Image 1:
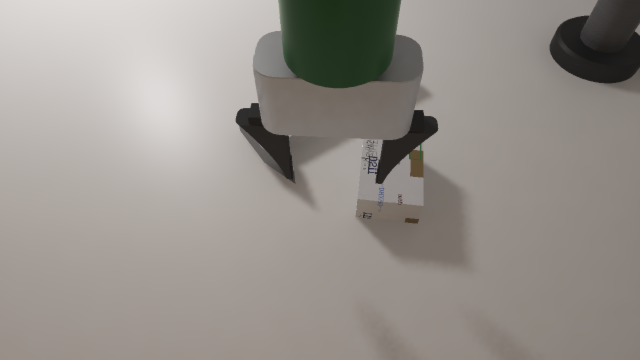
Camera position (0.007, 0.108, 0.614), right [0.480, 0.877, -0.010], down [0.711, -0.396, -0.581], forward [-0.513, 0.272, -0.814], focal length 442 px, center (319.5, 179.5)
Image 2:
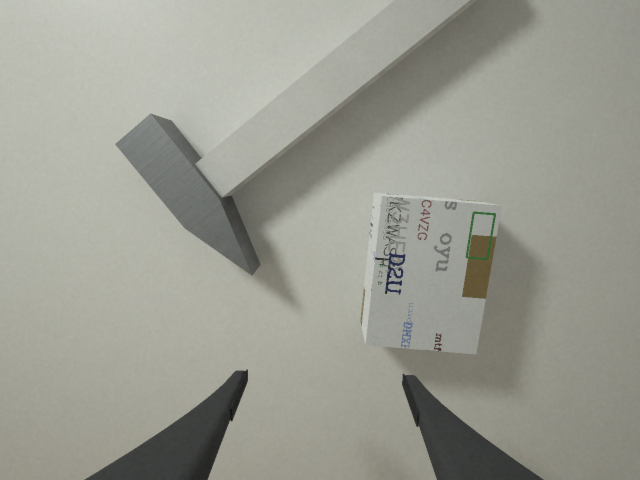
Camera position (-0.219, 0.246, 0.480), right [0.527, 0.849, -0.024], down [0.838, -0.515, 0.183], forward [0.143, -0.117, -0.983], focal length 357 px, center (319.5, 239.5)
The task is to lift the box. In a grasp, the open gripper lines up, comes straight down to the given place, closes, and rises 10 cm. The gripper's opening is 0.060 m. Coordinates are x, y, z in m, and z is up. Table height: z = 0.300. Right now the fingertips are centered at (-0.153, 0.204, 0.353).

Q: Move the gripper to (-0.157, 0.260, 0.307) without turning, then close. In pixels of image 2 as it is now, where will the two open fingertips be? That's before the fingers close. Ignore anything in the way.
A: (356, 264) and (478, 267)

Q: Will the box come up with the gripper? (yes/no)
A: yes

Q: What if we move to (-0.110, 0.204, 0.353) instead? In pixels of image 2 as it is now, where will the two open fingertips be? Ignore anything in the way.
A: (307, 458) and (455, 463)

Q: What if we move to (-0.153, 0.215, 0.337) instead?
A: (276, 343) and (416, 346)

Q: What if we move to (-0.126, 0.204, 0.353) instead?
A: (285, 428) and (436, 432)

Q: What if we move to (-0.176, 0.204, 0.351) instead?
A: (216, 326) and (372, 330)
